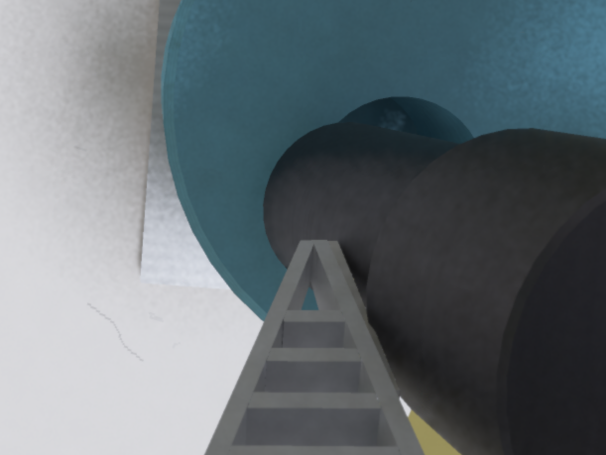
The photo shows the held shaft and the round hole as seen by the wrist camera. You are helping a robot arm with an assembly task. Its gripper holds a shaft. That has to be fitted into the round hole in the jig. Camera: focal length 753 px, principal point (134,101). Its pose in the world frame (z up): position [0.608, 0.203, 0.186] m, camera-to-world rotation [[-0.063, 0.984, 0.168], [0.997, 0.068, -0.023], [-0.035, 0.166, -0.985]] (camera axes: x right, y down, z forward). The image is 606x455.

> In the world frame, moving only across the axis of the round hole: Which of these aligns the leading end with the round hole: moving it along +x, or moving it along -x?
-x
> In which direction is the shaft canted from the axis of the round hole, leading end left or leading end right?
Left
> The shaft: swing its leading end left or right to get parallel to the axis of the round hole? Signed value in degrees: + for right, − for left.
11
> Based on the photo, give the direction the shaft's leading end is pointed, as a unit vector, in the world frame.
[0.11, -0.18, -0.98]
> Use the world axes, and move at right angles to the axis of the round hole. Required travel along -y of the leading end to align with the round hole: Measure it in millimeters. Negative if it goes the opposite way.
-10.5
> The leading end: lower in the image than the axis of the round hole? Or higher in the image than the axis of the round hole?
Lower
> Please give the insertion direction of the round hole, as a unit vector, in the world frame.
[0.10, 0.00, -1.00]
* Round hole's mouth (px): (398,181)
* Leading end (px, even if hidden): (339,204)
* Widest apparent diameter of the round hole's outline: 172 px
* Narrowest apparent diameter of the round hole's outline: 166 px
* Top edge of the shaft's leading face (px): (340,133)
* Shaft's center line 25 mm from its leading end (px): (419,242)
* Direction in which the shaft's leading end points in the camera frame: [-0.16, -0.06, 0.99]
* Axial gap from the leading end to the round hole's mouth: 3.5 mm
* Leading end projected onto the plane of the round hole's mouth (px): (334,200)
